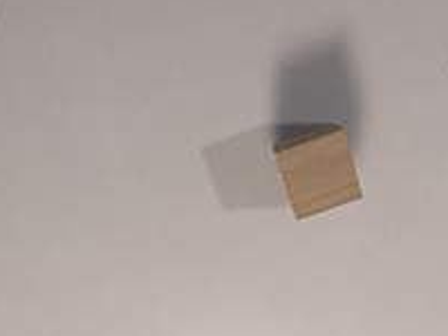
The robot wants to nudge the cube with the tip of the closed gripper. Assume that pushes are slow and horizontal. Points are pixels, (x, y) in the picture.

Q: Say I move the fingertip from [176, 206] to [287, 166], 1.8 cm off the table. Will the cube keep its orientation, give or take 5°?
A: No.
